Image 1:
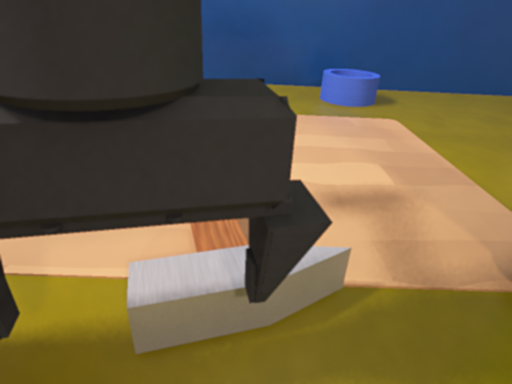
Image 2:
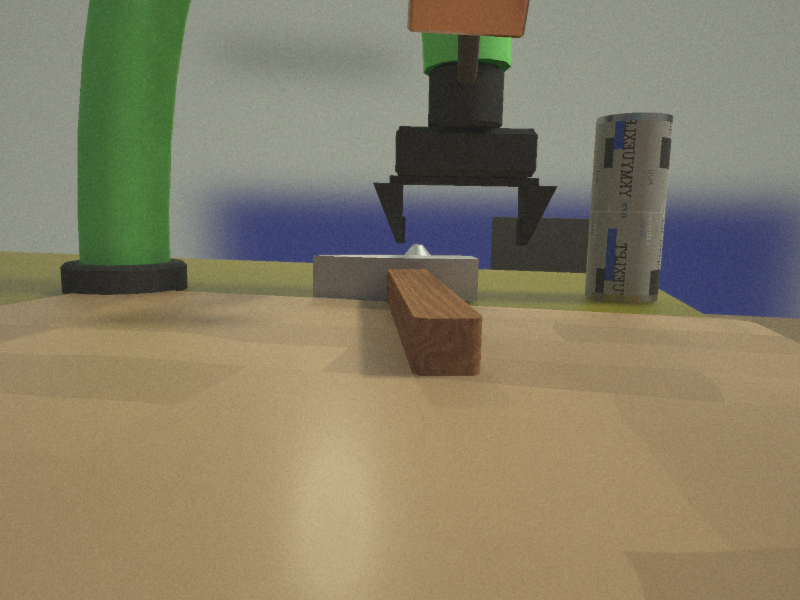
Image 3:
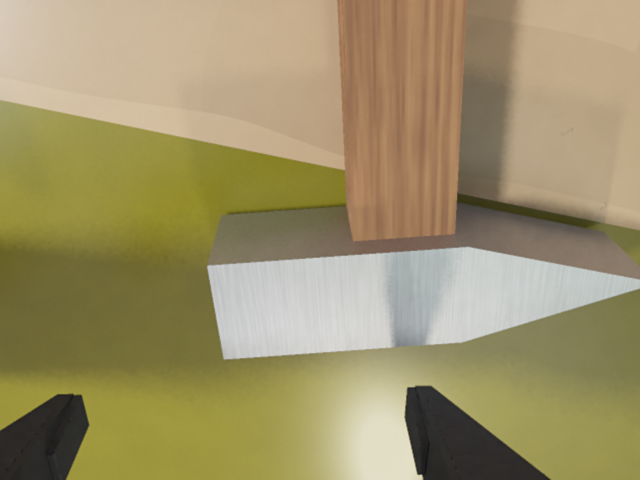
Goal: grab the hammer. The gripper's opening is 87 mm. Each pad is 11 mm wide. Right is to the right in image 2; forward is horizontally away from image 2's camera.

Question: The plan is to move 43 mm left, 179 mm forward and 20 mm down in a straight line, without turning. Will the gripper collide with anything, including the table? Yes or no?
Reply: No
